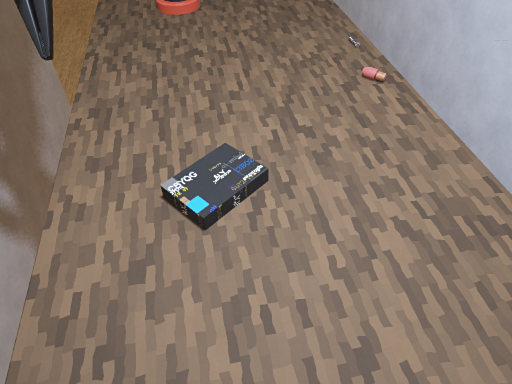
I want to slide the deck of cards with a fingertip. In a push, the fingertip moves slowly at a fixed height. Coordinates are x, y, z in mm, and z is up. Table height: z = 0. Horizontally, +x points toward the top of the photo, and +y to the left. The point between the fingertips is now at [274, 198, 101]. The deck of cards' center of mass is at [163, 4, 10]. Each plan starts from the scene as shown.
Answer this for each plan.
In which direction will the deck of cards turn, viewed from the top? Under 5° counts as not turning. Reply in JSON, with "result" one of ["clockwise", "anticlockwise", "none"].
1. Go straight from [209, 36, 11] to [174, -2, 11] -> {"result": "clockwise"}
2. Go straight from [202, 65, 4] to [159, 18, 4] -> {"result": "anticlockwise"}
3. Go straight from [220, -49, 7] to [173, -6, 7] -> {"result": "none"}
